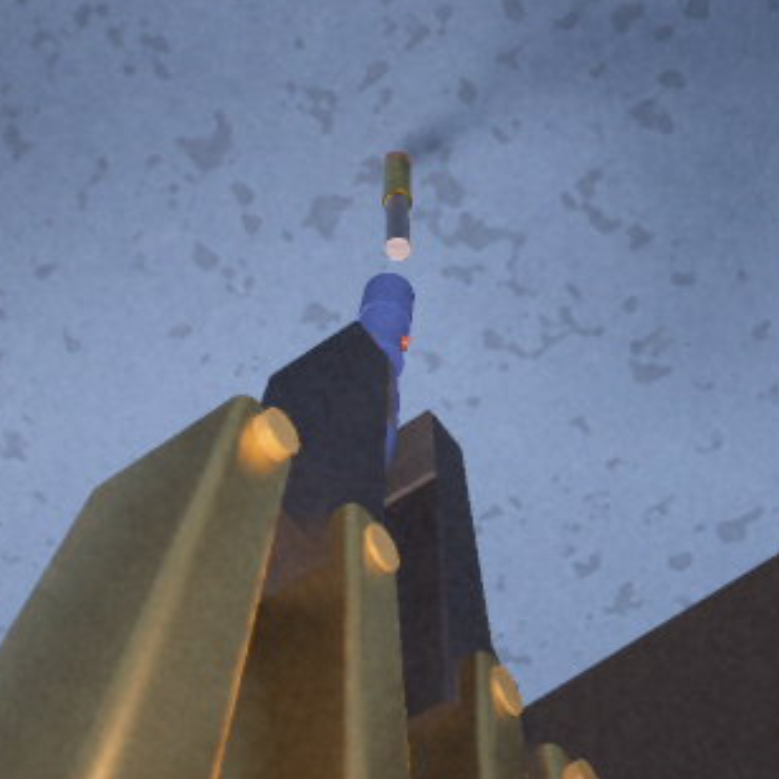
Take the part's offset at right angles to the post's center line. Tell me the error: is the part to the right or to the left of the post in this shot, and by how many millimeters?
To the left, 2 millimeters
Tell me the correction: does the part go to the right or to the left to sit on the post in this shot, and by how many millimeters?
To the right, 2 millimeters
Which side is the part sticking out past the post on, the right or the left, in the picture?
left
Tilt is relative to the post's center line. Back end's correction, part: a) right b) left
a
